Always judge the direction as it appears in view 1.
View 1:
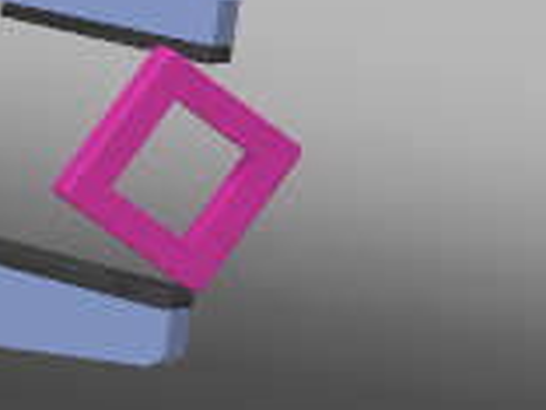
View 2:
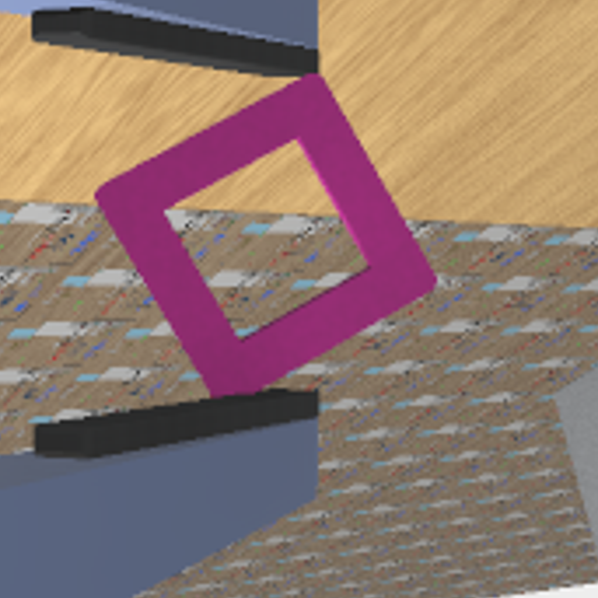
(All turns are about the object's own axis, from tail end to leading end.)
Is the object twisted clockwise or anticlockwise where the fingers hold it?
Clockwise
